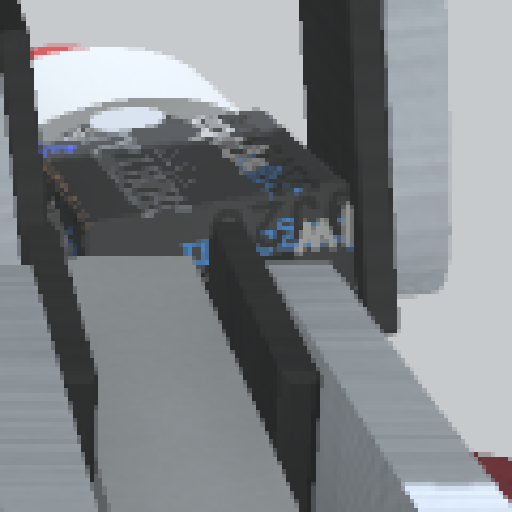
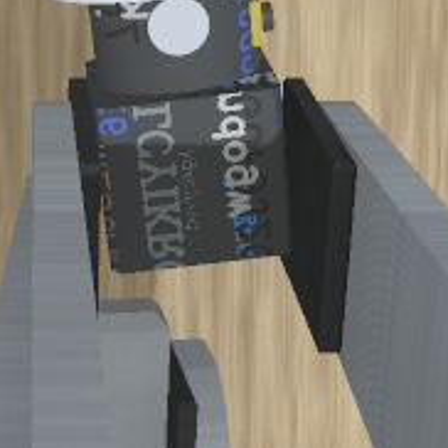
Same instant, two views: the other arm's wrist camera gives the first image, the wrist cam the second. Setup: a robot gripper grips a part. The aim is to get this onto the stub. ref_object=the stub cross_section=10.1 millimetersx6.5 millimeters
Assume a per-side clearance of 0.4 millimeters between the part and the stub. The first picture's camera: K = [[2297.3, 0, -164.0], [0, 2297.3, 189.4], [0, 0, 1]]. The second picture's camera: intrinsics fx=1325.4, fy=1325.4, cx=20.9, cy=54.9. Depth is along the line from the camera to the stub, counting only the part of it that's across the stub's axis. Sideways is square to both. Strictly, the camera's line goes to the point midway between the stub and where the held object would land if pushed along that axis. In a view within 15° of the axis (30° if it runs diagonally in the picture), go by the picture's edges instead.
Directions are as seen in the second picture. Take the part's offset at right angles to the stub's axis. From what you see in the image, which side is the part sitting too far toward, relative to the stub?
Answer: The right
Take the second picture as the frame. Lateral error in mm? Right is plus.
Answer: 8.0 mm
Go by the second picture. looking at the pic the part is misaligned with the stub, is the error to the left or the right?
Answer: to the right
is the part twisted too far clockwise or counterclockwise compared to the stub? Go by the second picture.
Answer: clockwise
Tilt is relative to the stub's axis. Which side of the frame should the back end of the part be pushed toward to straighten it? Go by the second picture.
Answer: Right
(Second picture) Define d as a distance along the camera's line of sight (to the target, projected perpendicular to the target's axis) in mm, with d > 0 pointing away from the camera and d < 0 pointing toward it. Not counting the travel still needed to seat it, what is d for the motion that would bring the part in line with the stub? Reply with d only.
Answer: -6.0
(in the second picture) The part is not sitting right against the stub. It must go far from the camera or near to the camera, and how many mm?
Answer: Near to the camera, by 6.0 mm.
